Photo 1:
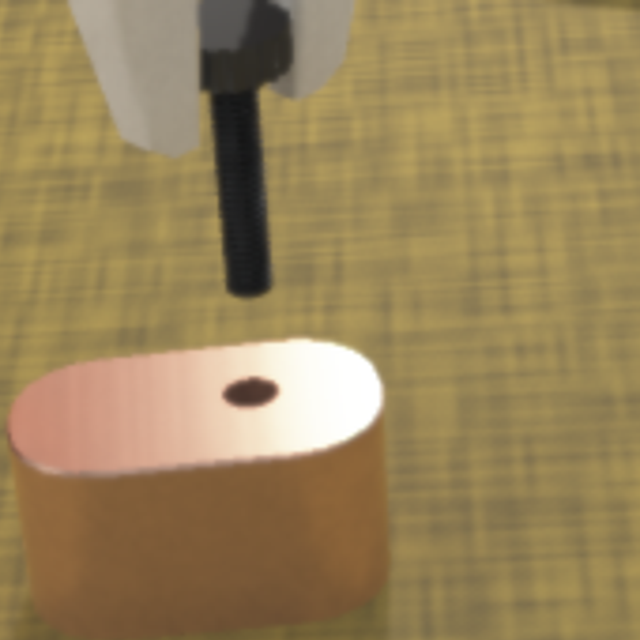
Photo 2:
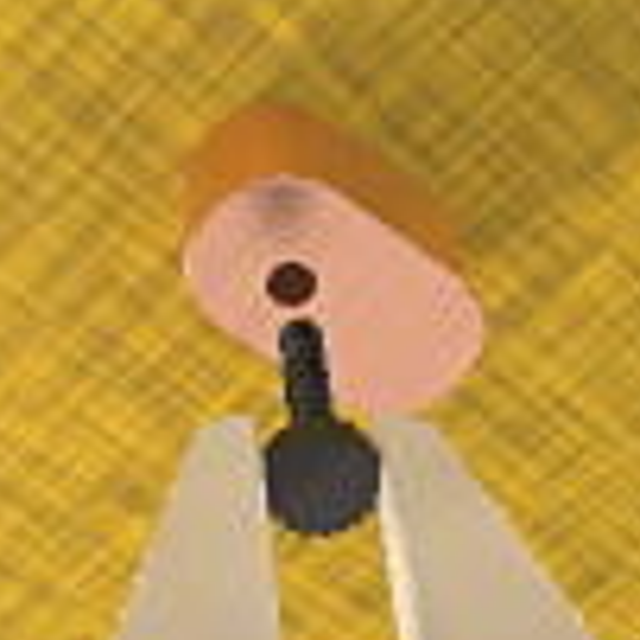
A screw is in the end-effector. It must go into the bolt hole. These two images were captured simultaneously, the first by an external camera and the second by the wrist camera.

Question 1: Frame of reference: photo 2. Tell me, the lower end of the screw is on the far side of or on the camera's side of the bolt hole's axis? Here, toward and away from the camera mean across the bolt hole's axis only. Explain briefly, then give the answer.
Photo 2: tip at (300, 334), bolt hole at (291, 284)
Photo 1: tip at (249, 287), bolt hole at (251, 392)
Let g be the gap along the axis, d the offset away from photo 2's camera, and s the offset to the right in photo 2
s ≈ 0.2 mm
In photo 2 it looks 4.5 mm out along the axis: 0.52 g + 0.86 d = 4.5
In photo 1 it looks 8.3 mm out along the axis: 0.85 g + 0.36 d - 0.38 s = 8.3
Solving: g = 10.3 mm, d = -1.0 mm
Answer: camera's side
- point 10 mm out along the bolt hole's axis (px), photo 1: (242, 286)
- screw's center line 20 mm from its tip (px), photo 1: (230, 54)
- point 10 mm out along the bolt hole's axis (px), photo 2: (299, 342)
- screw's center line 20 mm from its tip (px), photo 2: (319, 470)
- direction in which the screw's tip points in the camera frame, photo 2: [-0.03, -0.52, 0.85]
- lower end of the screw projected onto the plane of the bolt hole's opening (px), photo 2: (292, 276)
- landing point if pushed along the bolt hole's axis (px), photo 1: (258, 396)
